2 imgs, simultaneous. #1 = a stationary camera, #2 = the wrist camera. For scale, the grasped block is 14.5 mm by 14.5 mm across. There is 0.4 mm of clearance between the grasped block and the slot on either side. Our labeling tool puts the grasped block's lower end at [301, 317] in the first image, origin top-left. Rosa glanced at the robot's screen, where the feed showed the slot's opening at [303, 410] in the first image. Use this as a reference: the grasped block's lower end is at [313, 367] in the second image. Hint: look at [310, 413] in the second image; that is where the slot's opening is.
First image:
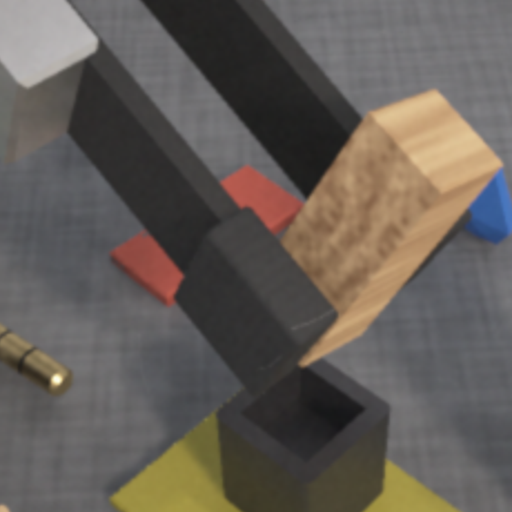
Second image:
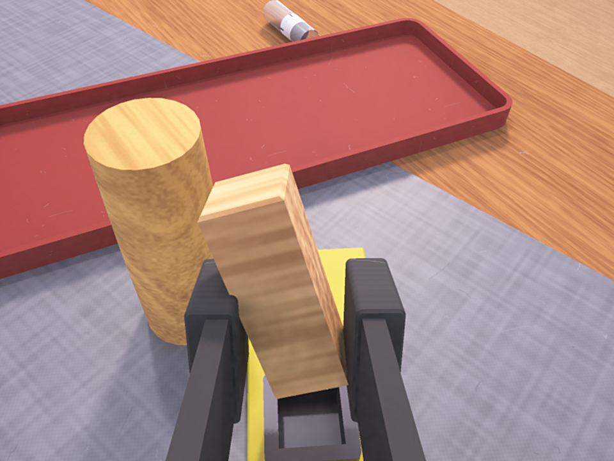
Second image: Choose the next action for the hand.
Tilt the grasped block's rear end 18.2 degrees right and 19.4 degrees to the near side, pivoting on its tip. Roll it 3.1 degrees counterclockwise, as seen from its rear end. Then slide it straight in.
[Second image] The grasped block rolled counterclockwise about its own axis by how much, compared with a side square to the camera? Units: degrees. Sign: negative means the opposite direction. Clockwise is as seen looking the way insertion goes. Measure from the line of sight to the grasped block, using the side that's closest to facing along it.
-15.8
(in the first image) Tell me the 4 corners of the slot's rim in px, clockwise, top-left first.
[239, 413], [300, 362], [366, 408], [306, 462]
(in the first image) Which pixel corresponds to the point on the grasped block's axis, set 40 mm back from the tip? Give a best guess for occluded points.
[433, 143]
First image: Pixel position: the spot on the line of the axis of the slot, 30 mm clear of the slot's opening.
[302, 289]
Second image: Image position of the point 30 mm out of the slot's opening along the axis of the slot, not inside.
[312, 351]
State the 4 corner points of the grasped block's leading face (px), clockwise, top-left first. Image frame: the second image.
[284, 351], [343, 339], [345, 385], [280, 398]
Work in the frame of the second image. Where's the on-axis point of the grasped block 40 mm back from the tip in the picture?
[247, 196]
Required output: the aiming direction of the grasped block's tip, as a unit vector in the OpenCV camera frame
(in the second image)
[0.28, 0.84, 0.46]
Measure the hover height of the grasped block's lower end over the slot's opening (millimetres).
23.7 mm
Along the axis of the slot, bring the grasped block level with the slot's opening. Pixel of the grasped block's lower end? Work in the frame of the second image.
[311, 414]
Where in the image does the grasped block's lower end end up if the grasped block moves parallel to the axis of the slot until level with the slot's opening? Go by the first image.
[301, 410]
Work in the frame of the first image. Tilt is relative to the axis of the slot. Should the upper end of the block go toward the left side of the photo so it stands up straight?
Yes
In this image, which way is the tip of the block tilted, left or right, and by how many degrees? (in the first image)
Left, 26.3 degrees
